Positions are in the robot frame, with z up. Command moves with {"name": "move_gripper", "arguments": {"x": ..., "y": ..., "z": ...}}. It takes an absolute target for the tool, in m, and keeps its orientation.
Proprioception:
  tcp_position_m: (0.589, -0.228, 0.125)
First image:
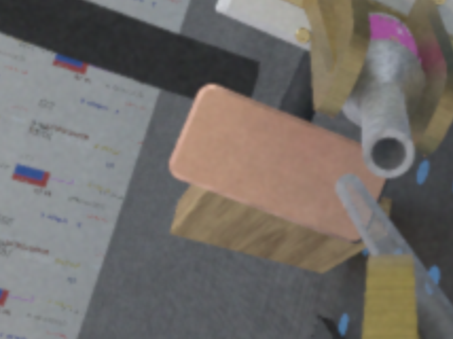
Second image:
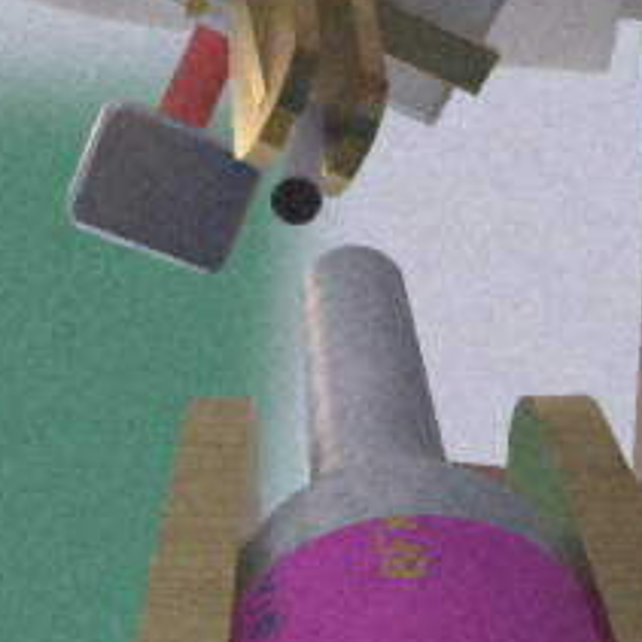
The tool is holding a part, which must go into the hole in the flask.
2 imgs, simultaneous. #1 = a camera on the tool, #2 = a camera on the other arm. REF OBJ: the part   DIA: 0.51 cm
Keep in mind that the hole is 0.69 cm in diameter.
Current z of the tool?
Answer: 0.125 m
